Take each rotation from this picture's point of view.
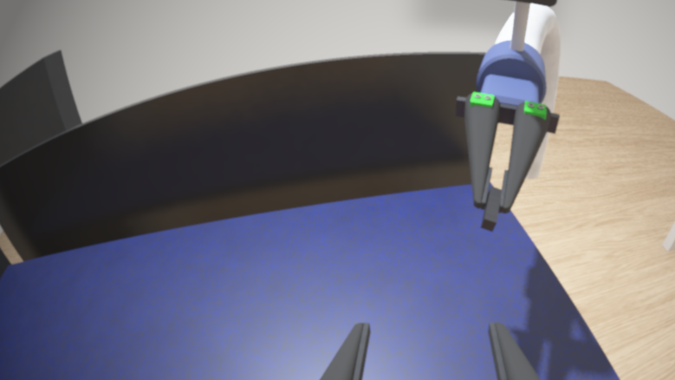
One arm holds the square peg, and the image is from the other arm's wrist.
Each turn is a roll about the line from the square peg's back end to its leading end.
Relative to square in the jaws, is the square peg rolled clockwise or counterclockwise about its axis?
Clockwise

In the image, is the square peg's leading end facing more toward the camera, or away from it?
Toward
